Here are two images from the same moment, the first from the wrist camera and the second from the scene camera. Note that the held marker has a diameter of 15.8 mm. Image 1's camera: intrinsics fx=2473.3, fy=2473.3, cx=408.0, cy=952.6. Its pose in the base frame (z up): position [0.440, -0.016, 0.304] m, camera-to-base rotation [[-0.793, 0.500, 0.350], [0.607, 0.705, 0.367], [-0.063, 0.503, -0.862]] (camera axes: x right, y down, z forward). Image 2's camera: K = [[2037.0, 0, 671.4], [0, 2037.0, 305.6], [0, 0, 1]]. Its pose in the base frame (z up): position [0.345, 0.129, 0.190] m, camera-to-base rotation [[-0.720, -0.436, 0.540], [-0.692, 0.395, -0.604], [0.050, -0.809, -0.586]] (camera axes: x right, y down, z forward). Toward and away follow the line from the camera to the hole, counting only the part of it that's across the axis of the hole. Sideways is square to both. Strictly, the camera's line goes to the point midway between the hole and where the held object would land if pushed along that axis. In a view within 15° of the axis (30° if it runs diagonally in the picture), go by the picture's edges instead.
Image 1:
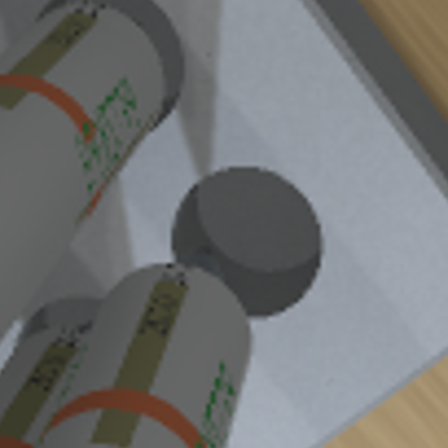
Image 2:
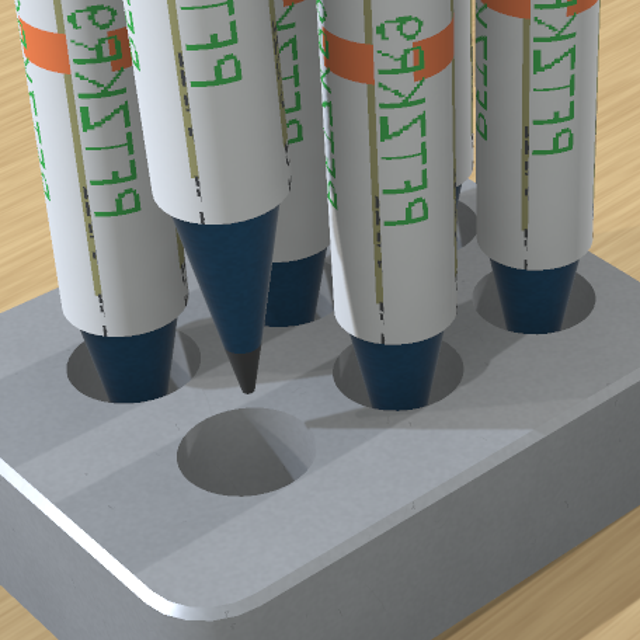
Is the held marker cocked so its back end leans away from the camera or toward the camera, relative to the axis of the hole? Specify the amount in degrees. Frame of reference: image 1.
0°
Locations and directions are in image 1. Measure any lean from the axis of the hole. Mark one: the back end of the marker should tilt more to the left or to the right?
left
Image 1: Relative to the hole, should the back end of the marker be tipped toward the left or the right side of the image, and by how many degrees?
Toward the left side, 2 degrees
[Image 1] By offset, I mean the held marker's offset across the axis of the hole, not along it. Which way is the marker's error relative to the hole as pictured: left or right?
Left
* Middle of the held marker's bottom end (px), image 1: (205, 253)
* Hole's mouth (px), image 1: (246, 243)
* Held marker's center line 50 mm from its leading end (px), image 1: (150, 405)
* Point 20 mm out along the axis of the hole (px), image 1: (224, 292)
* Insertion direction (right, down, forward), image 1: [0.06, -0.50, 0.86]
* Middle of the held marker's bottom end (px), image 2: (248, 390)
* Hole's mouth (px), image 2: (247, 450)
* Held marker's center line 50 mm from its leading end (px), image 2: (204, 40)
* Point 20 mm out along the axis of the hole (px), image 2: (235, 322)
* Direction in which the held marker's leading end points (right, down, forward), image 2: [-0.03, 0.79, 0.61]
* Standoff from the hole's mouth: 7 mm
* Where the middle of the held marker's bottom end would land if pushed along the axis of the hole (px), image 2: (252, 431)
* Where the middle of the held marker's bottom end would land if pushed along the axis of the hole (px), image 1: (213, 238)
